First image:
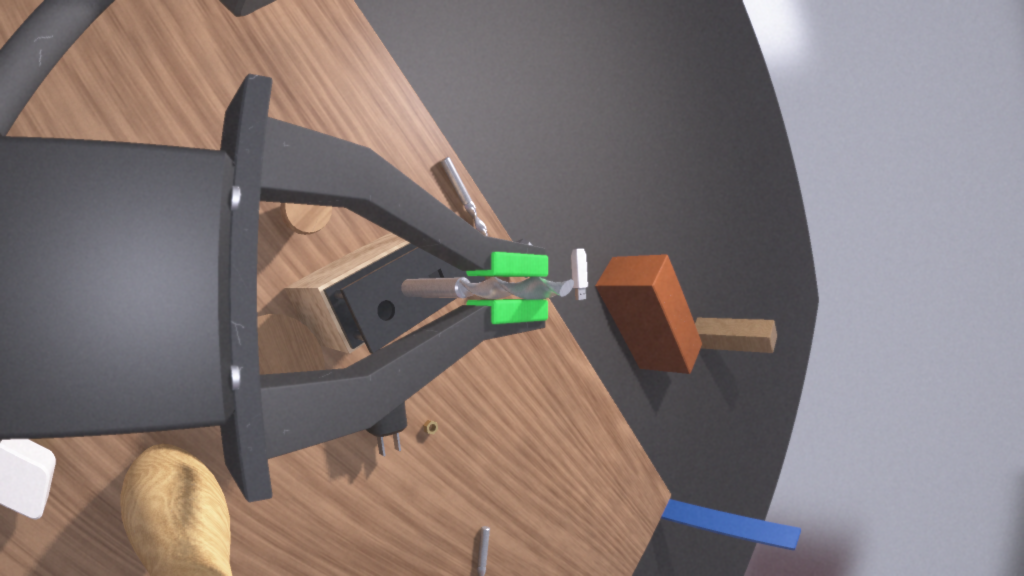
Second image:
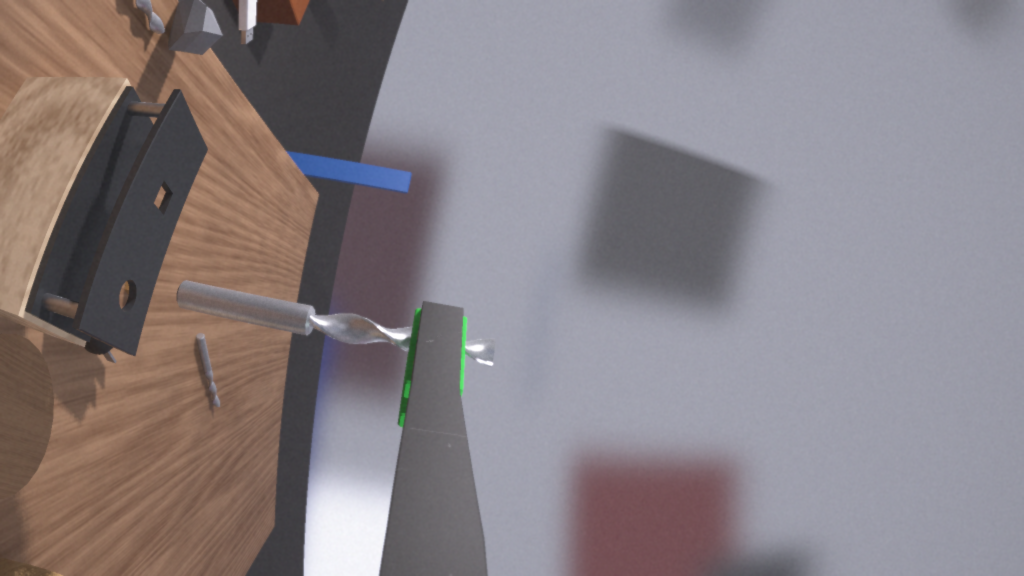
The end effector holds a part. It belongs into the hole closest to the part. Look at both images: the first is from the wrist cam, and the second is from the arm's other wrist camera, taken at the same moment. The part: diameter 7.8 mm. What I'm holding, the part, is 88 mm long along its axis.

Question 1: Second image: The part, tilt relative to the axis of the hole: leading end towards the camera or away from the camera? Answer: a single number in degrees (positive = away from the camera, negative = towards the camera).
0

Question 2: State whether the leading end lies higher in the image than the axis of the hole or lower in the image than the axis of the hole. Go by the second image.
Higher

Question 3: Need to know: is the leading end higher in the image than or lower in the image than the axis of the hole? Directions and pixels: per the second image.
Higher

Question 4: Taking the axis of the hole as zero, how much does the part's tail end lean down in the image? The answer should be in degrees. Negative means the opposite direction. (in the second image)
0

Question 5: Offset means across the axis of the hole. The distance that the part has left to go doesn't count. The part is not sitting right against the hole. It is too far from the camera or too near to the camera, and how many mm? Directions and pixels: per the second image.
Too near to the camera, by 10.8 mm.

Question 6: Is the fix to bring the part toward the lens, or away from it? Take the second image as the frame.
Away from the lens, 10.8 mm.
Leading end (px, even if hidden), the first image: (408, 287)
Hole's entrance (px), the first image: (386, 310)
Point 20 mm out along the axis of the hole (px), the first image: (407, 312)
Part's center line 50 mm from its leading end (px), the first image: (482, 287)
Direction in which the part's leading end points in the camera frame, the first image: [-0.70, 0.00, 0.71]
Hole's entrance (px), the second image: (128, 295)
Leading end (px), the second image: (181, 293)
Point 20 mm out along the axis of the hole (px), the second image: (178, 308)
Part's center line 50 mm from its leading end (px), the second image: (349, 328)
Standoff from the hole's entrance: 26.0 mm
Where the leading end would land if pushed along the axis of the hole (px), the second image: (112, 277)
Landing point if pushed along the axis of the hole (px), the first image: (379, 287)
